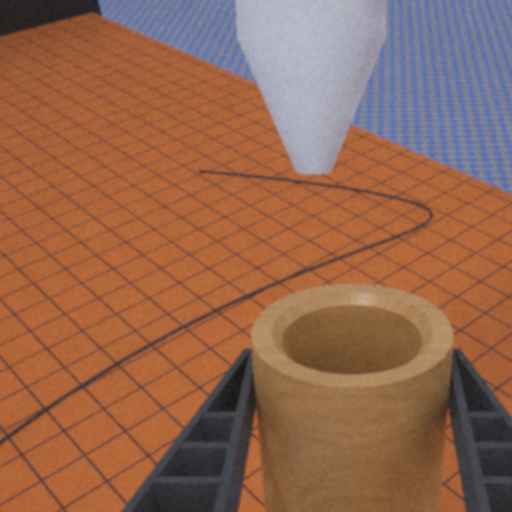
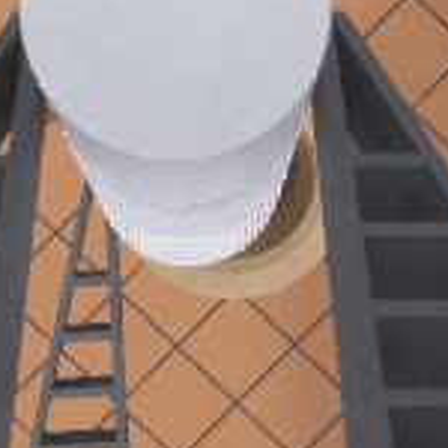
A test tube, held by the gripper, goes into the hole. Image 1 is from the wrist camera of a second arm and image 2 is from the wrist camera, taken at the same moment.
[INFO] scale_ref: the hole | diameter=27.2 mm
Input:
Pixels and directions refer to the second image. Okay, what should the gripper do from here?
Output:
Swing the test tube's back end 11 degrees toward the bottom of the picture, pivoting on its tip. Shift the test tube 6.6 mm to the right. Then guide it straight in.
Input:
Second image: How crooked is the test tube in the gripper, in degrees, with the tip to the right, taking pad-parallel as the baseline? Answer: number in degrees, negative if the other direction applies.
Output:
+1
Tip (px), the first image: [313, 171]
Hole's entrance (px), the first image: [352, 329]
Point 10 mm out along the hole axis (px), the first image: [352, 283]
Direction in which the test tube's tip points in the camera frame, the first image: [0.00, 0.95, 0.32]
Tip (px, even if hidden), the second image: [190, 193]
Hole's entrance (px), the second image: [231, 174]
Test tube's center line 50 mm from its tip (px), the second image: [185, 136]
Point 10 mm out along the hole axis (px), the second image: [233, 178]
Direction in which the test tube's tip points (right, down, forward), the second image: [-0.01, 0.27, 0.96]
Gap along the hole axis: 31.8 mm
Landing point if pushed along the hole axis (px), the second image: [190, 180]
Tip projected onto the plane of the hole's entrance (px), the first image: [317, 330]
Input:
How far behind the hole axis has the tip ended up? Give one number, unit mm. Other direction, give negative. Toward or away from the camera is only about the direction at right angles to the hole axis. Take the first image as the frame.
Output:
-0.3
